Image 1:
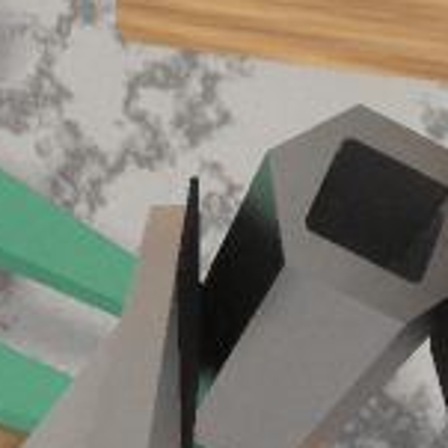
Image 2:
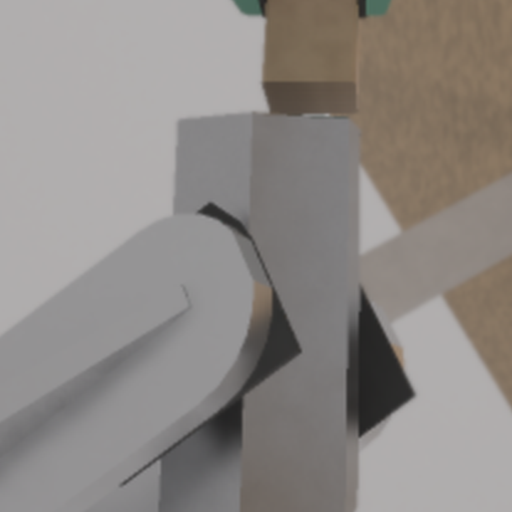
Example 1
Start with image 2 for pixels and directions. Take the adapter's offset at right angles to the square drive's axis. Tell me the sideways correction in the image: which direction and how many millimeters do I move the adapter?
Right, 5 mm
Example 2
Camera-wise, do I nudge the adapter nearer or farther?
farther
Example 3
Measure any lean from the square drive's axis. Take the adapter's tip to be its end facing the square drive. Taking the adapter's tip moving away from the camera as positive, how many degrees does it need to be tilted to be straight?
13°
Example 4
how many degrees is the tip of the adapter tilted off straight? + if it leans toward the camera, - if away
+13°
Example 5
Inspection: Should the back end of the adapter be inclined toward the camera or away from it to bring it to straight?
The back end should be inclined 13° toward the camera.
